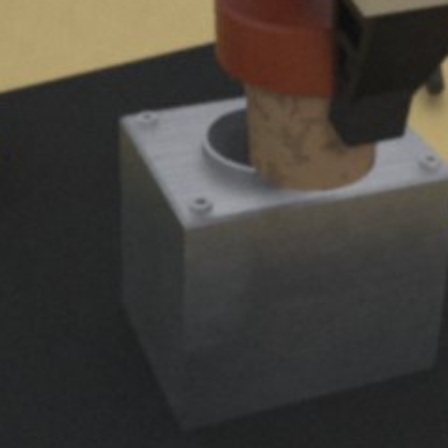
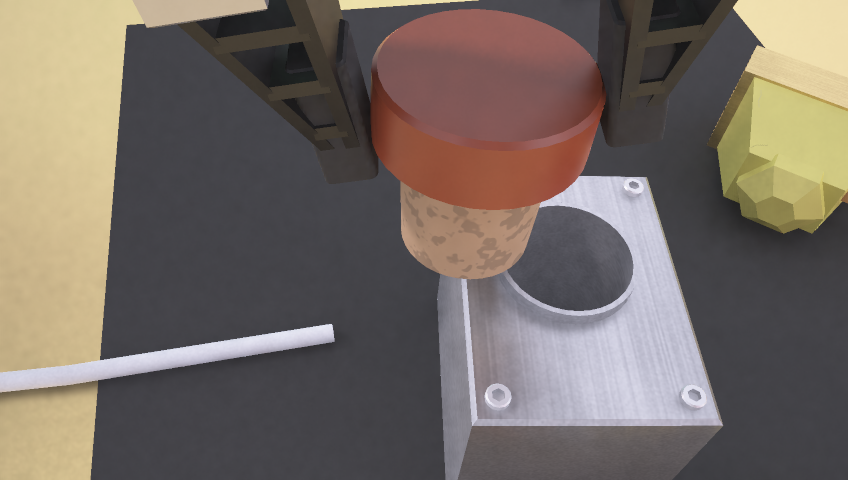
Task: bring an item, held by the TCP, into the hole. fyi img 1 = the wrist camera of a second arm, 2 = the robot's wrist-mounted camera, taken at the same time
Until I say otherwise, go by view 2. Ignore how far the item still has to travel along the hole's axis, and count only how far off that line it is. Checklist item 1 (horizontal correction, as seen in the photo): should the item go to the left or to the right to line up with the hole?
Right
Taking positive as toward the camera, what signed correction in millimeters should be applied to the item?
-8 mm
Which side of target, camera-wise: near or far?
Near.
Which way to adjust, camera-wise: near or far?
Far.
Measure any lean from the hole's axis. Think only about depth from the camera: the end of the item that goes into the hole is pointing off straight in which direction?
Toward the camera
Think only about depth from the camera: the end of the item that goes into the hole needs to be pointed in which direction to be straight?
Away from the camera
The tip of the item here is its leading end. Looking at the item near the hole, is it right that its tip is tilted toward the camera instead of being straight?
Yes
